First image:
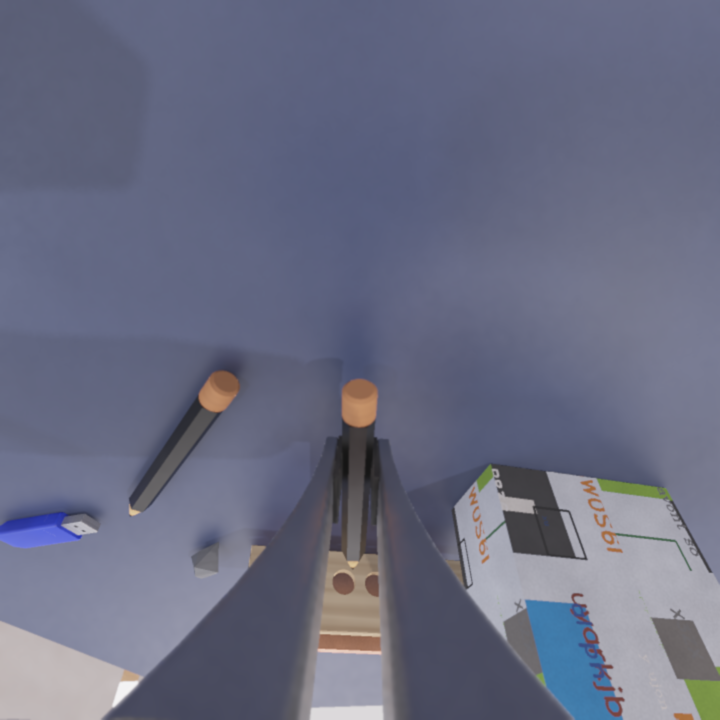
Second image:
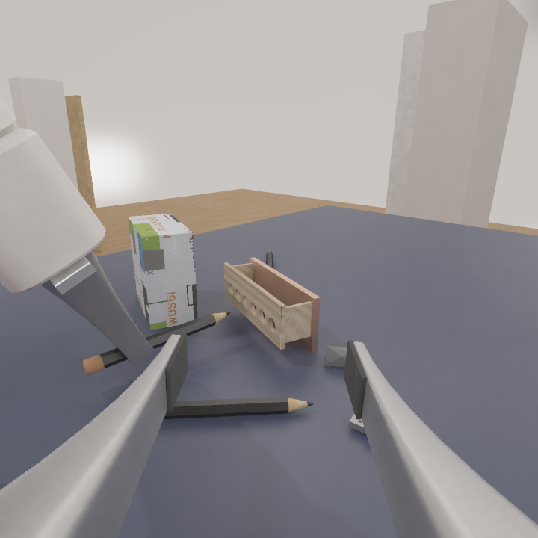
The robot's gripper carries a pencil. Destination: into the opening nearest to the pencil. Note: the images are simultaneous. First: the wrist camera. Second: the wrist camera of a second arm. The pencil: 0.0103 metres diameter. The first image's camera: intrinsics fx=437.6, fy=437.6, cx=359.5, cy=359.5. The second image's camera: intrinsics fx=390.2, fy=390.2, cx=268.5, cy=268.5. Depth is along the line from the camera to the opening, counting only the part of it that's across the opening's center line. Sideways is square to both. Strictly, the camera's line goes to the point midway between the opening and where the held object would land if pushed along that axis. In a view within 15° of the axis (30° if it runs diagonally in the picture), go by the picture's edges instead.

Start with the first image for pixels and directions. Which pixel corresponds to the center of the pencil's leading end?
[352, 568]

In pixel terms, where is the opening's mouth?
[344, 581]

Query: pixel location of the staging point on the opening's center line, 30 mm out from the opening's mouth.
[355, 558]

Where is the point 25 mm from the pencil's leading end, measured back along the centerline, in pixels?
[353, 541]

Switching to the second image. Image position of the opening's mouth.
[253, 308]

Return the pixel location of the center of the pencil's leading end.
[230, 312]

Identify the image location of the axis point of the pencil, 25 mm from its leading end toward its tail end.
[203, 322]

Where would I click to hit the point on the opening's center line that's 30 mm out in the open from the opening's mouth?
[220, 315]

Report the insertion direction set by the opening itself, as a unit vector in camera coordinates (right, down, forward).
[0.88, -0.14, 0.45]

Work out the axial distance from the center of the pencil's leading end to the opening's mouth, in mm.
21

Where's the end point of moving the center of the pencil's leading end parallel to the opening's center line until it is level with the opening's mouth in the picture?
[253, 307]

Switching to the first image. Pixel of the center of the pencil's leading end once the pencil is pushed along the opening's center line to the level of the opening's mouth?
[344, 584]

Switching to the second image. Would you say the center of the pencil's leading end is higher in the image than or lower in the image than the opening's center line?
higher

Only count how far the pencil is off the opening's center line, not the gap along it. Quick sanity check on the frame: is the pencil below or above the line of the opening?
Above

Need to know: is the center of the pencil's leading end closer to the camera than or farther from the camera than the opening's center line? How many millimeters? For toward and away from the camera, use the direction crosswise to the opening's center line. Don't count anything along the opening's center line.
0 mm

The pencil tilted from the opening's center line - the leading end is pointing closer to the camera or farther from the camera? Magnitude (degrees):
7 degrees farther

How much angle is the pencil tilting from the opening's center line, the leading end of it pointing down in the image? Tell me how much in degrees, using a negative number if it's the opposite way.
-8
